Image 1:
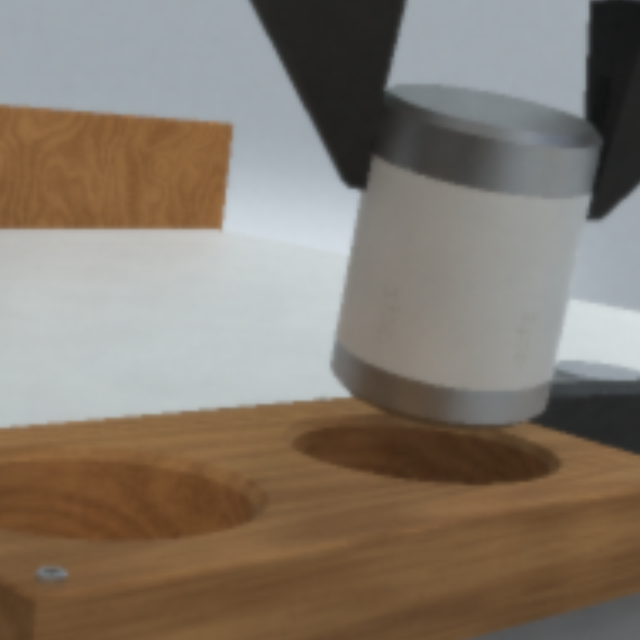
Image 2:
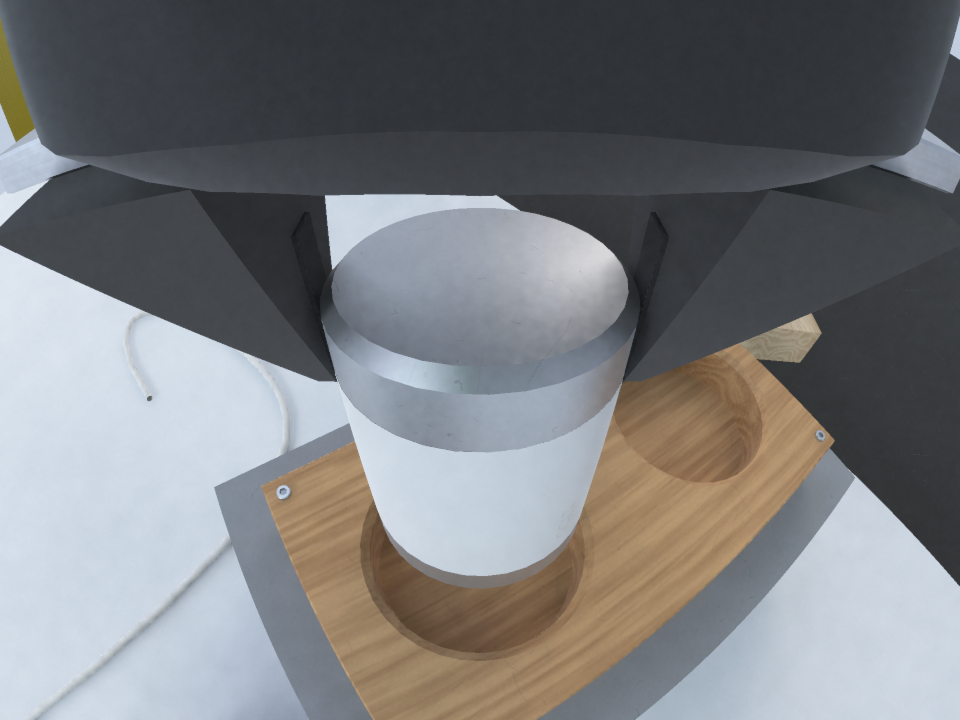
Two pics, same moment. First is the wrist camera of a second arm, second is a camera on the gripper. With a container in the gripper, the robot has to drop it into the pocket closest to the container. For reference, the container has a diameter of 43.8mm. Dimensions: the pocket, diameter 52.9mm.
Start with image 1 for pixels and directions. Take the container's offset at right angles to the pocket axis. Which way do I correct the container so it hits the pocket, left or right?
left
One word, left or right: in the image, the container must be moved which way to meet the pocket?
left
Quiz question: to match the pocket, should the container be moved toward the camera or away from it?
Away from it
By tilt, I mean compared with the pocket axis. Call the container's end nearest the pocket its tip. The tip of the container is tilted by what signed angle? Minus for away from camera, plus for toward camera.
-9°
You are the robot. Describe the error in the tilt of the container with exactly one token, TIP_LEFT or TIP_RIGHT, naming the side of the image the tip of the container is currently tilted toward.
TIP_LEFT
